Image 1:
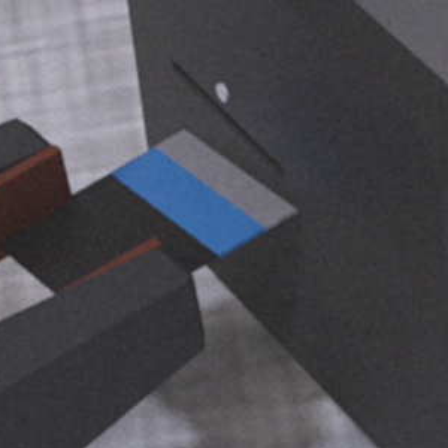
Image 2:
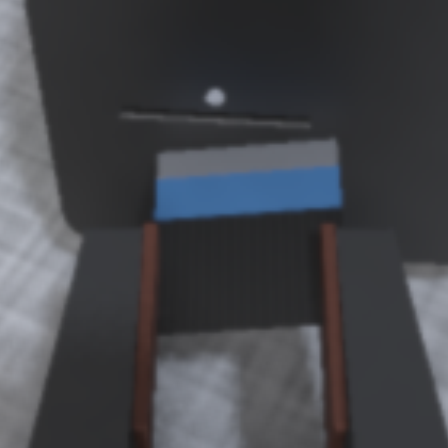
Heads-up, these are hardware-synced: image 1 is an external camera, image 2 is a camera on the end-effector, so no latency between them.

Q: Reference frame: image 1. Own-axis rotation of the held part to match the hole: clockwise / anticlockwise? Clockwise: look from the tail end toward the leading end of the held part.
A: clockwise
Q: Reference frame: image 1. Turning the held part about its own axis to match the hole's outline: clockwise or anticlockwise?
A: clockwise
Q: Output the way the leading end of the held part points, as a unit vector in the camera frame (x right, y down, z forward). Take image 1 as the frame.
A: [0.83, -0.50, 0.23]
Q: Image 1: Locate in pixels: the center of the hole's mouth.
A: (227, 118)
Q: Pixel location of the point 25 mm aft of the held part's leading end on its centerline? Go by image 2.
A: (249, 325)
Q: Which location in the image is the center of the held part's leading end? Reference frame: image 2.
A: (247, 147)
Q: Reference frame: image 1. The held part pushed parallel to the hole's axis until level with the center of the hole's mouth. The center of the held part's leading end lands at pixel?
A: (249, 164)
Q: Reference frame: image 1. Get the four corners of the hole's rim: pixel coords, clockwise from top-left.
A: (172, 61), (283, 169), (283, 178), (173, 70)
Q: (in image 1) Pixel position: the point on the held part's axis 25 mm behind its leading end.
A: (46, 281)
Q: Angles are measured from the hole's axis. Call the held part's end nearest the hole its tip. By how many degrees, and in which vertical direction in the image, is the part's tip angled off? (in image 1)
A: 5° up
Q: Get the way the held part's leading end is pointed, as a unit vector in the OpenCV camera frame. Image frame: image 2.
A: [-0.01, -0.81, 0.58]
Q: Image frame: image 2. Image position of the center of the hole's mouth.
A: (215, 117)
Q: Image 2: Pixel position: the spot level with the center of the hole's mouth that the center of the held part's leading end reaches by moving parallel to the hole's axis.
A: (247, 139)
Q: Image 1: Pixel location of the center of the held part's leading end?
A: (239, 169)
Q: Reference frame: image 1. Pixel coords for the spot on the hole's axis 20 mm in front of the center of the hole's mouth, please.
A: (66, 193)
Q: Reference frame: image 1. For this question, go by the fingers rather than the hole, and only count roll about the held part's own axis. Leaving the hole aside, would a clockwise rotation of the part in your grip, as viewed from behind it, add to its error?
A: No
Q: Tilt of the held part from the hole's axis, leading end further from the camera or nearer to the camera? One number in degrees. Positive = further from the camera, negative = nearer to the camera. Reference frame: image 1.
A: 0
